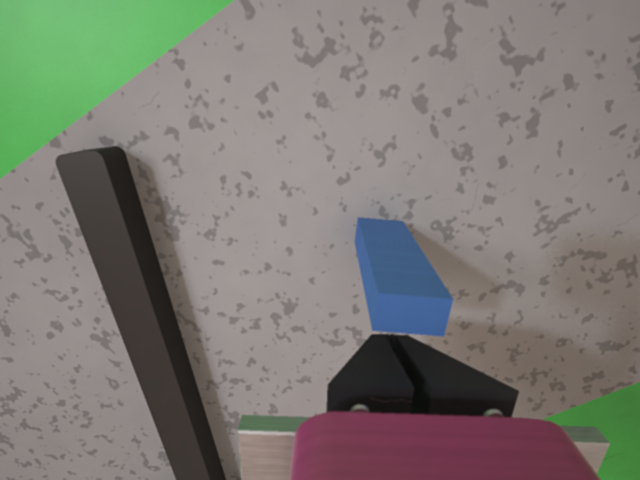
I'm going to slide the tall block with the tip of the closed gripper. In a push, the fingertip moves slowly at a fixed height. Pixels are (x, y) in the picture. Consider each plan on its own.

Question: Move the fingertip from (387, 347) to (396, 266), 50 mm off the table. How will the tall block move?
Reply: It starts to tip over.

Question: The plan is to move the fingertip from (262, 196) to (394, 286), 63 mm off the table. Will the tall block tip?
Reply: Yes
